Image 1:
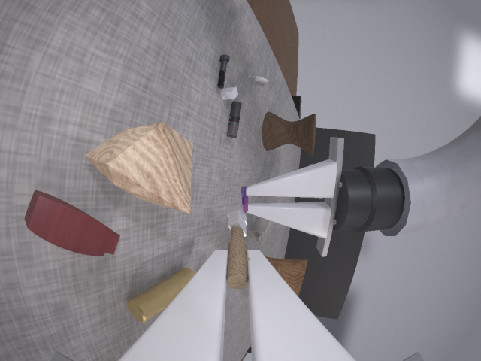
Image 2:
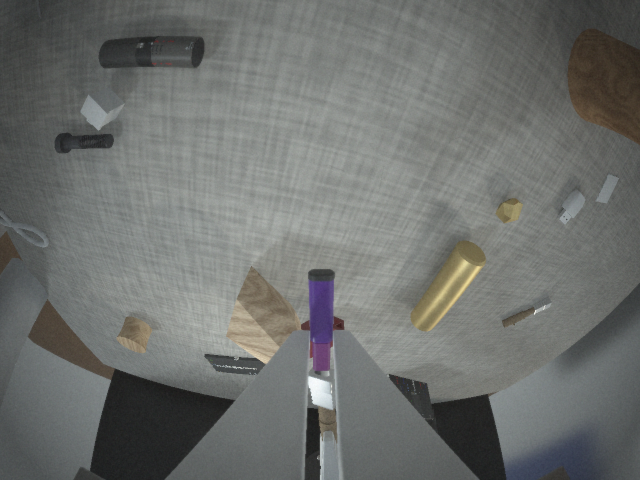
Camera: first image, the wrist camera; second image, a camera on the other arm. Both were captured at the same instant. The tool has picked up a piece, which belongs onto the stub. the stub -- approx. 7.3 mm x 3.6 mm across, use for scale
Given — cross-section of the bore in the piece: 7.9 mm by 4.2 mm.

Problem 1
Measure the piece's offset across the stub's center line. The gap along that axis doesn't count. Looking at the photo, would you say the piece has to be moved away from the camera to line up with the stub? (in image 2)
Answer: No

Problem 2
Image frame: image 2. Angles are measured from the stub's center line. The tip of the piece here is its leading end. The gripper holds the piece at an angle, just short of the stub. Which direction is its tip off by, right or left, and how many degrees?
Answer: Left, 4 degrees

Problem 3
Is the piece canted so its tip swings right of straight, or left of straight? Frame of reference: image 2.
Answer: Left

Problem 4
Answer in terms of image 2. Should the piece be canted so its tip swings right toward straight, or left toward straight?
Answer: Right
